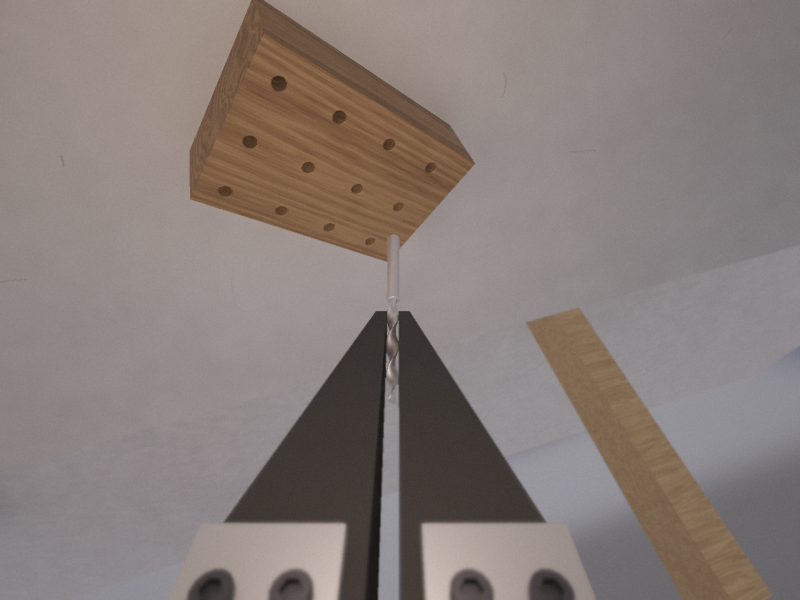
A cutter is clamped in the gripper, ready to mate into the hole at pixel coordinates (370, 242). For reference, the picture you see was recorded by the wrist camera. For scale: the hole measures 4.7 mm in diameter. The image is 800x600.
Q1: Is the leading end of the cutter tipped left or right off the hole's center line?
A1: right
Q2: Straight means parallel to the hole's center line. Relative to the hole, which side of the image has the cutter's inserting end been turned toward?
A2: Right
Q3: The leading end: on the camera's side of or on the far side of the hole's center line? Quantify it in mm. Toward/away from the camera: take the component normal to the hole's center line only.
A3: 32 mm to the camera's side
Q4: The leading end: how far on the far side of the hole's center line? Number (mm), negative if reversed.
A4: -32
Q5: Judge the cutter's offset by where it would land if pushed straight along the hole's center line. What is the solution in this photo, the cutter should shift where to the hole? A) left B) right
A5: A
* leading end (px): (393,237)
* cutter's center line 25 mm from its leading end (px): (393,293)
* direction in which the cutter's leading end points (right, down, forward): [0.00, -0.82, 0.57]
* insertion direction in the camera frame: [-0.29, -0.78, 0.56]
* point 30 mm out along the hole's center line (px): (387,290)
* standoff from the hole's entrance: 32 mm
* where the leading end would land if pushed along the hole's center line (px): (371,183)
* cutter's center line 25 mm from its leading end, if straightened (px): (414,290)
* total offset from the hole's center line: 33 mm
